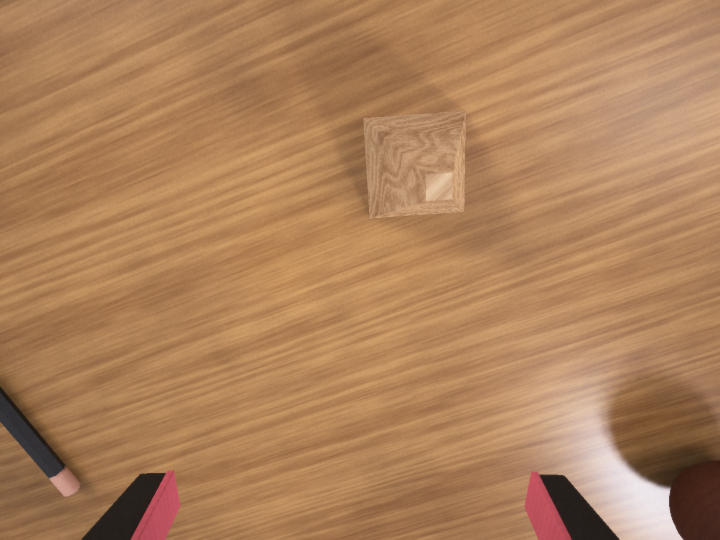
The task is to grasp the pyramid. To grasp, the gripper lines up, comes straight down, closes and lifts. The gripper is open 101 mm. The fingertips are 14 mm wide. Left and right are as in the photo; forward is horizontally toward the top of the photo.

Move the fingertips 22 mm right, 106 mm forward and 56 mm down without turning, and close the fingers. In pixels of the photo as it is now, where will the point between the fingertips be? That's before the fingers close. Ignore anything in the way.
(421, 101)

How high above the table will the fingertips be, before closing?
27 mm

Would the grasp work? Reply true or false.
false

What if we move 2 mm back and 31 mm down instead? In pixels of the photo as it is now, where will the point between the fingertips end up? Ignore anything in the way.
(353, 422)
